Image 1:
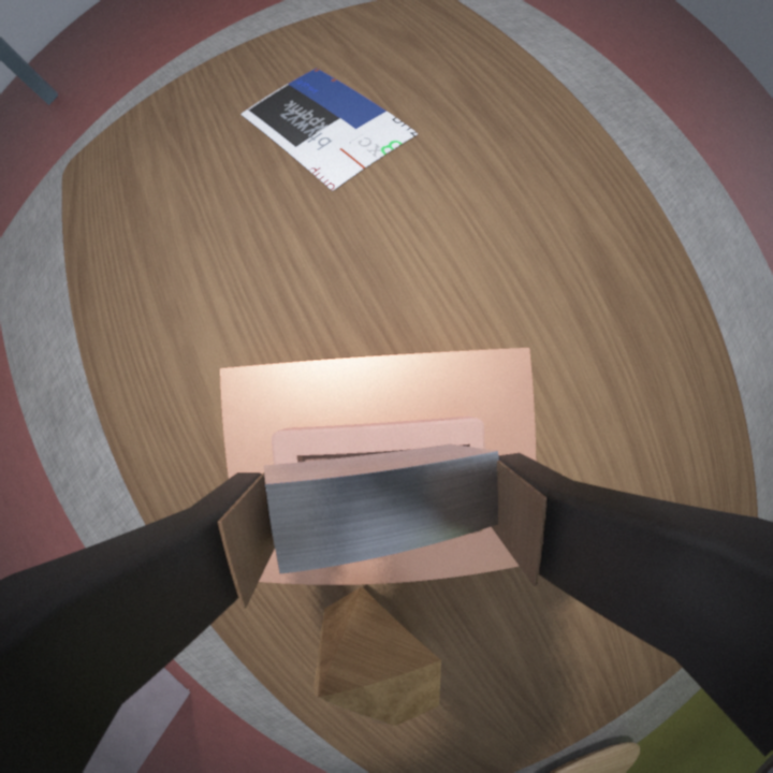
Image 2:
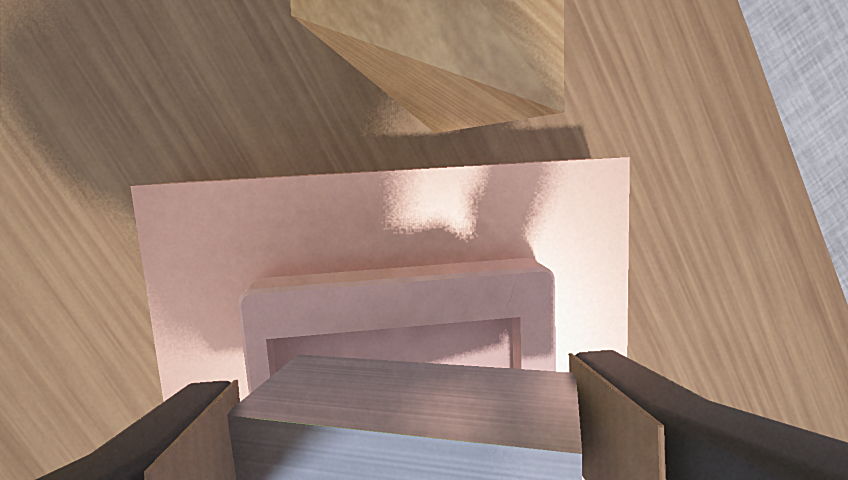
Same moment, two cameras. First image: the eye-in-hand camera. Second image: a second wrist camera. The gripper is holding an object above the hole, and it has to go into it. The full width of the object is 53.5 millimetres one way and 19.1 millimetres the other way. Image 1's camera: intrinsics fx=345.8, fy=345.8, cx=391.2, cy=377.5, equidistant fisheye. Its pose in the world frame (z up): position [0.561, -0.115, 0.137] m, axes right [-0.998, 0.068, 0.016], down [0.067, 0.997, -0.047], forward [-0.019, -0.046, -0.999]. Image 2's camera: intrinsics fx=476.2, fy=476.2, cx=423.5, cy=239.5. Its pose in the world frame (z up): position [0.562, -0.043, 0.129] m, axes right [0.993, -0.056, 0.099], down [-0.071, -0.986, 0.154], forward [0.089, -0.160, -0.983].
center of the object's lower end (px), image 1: (366, 489)
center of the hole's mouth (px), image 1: (385, 482)
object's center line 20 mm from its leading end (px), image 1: (395, 508)
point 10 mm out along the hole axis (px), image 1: (385, 491)
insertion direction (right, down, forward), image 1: [-0.02, 0.05, 1.00]
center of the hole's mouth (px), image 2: (399, 372)
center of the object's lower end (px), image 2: (428, 409)
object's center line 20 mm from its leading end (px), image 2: (394, 479)
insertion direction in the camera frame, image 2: [-0.10, -0.15, 0.98]
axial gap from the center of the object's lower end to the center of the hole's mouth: 14 mm
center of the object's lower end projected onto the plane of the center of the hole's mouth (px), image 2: (421, 378)
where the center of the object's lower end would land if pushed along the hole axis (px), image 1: (369, 477)
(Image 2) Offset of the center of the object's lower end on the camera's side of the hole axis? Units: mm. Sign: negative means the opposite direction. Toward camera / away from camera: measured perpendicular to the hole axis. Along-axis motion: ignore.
-2
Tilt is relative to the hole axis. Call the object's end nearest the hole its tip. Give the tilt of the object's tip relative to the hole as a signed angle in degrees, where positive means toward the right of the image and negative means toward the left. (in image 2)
+21°
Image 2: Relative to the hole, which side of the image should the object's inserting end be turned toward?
Left
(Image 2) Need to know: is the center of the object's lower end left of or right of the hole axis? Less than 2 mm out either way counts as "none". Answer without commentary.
right
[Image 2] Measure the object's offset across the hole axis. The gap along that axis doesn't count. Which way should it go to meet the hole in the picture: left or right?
Left
